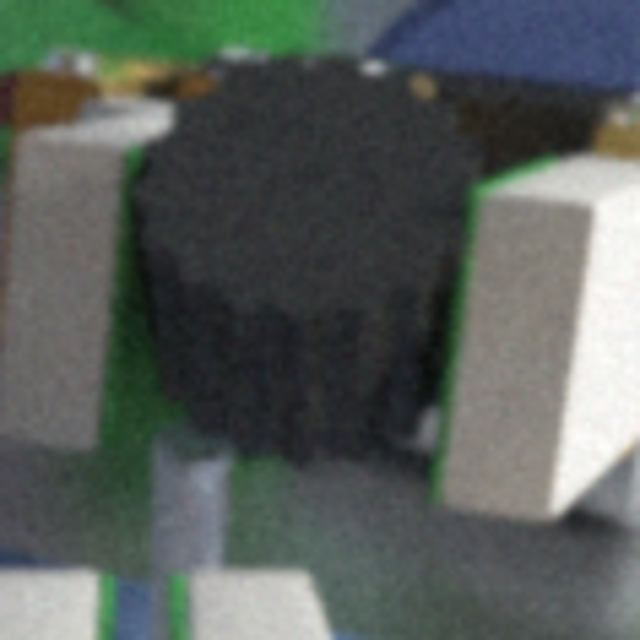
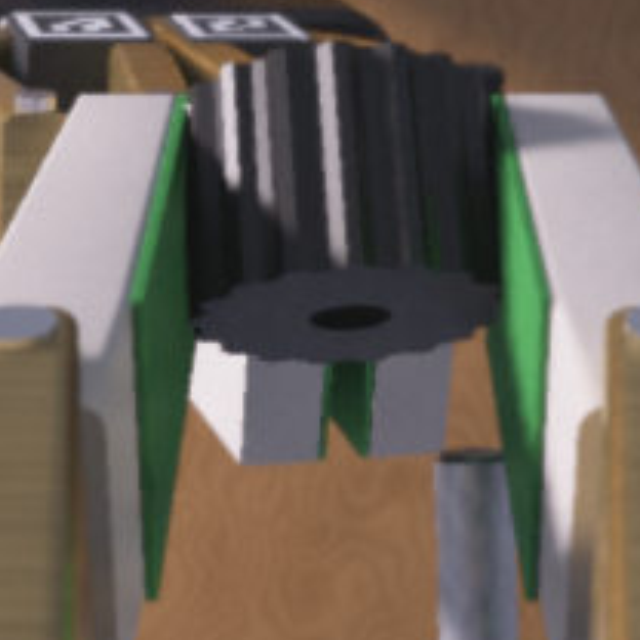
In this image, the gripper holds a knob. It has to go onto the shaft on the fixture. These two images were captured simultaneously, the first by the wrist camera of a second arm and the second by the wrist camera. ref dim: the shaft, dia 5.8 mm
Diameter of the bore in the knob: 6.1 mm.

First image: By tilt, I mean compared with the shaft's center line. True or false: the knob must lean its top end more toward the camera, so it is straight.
False

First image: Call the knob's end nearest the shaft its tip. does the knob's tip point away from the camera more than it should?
yes

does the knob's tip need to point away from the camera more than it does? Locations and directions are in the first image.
no

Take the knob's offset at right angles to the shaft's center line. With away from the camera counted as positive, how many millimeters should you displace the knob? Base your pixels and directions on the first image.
2.1 mm

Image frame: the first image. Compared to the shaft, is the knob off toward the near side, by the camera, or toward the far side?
Toward the near side, 2.1 mm.

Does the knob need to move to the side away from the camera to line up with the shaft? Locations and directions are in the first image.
Yes

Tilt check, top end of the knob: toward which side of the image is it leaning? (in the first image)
Left

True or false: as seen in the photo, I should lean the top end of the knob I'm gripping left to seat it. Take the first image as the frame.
False

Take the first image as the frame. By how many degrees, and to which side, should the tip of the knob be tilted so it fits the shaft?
3° to the left

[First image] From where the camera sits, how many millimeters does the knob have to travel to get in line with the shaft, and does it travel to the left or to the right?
8.4 mm, to the left
